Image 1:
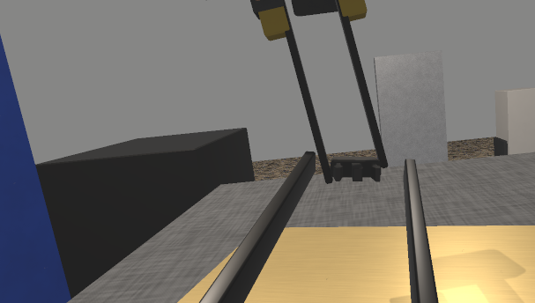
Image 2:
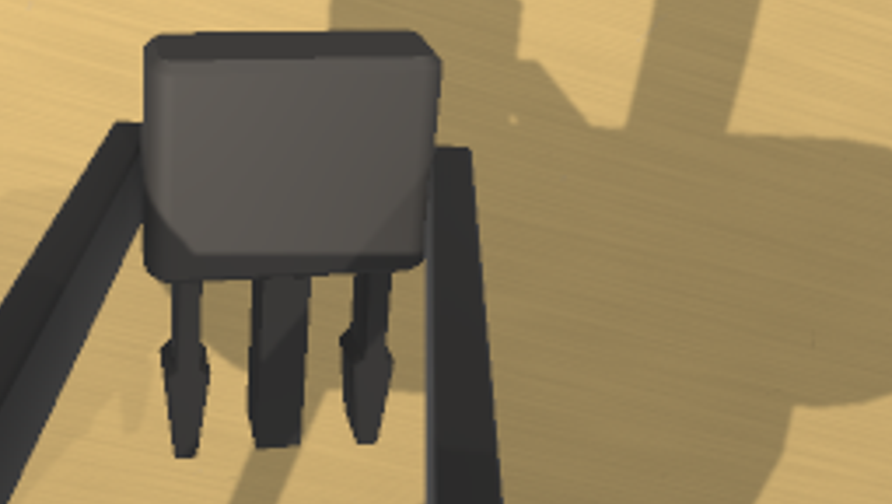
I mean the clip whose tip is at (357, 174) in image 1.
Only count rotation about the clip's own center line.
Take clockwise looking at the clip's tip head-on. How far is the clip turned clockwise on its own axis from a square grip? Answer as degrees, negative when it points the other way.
16
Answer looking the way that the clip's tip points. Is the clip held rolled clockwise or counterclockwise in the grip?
counterclockwise
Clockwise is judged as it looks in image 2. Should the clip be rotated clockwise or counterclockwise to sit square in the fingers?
clockwise
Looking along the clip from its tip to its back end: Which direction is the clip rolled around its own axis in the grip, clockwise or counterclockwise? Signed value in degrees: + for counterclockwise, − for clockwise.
-16
